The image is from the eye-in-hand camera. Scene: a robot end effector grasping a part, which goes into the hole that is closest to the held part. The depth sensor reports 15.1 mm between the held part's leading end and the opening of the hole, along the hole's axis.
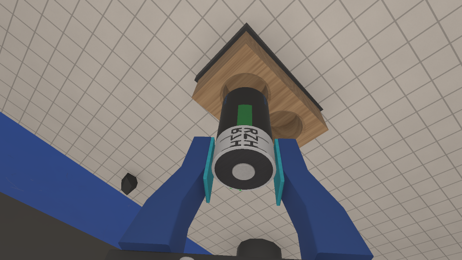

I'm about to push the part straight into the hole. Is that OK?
Yes. It's lined up and straight, so push it straight in.
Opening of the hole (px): [245, 97]
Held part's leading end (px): [245, 107]
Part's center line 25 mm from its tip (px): [244, 128]
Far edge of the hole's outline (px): [244, 116]
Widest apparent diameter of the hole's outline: 46 px
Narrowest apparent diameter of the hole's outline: 40 px
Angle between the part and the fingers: 0°
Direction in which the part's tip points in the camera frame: [0.06, -0.60, 0.79]
